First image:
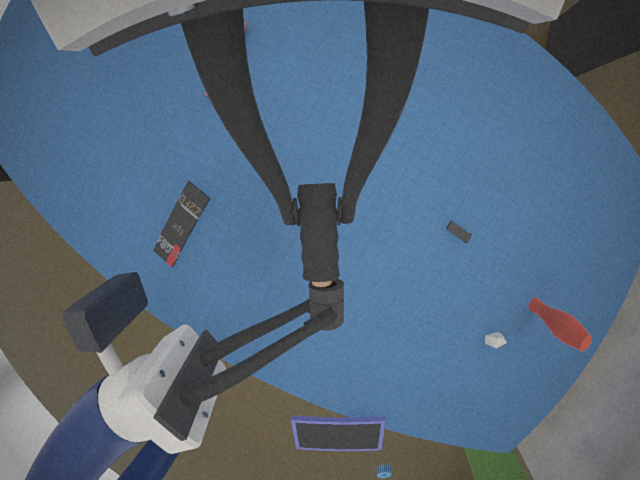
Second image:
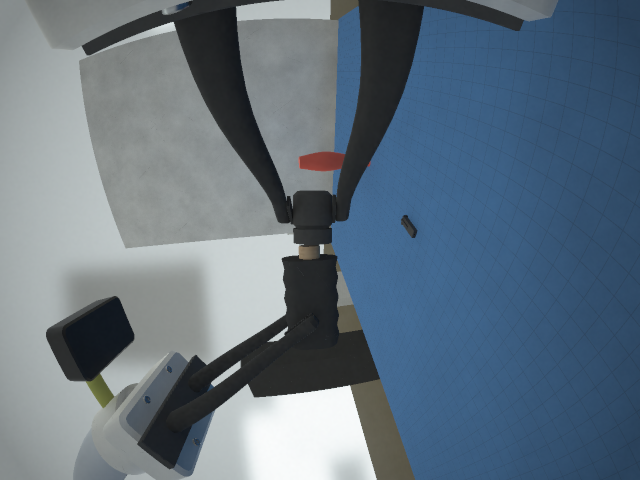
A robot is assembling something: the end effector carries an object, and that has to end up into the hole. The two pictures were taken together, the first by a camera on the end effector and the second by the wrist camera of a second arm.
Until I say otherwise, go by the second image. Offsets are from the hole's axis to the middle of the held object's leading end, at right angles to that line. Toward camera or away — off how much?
2.3 mm toward the camera.

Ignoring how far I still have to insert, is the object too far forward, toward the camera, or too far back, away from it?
It's too far forward.

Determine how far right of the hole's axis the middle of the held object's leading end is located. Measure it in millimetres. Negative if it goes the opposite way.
-1.7

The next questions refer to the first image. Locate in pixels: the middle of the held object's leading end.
(321, 283)

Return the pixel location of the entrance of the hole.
(326, 283)

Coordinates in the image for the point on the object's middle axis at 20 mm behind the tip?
(319, 244)

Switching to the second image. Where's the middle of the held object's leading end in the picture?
(309, 245)

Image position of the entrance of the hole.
(312, 242)

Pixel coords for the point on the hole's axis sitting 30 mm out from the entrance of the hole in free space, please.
(312, 302)

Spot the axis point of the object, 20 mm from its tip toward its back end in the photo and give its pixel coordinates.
(310, 287)

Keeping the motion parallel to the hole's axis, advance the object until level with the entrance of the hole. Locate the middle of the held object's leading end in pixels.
(309, 242)

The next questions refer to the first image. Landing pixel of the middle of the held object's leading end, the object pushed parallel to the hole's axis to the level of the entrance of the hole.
(321, 285)

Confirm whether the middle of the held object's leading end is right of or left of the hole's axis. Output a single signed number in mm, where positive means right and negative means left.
-2.3

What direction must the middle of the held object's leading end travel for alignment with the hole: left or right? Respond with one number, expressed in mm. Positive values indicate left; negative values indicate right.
-2.3

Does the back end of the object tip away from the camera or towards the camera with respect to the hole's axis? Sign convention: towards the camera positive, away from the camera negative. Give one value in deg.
-2
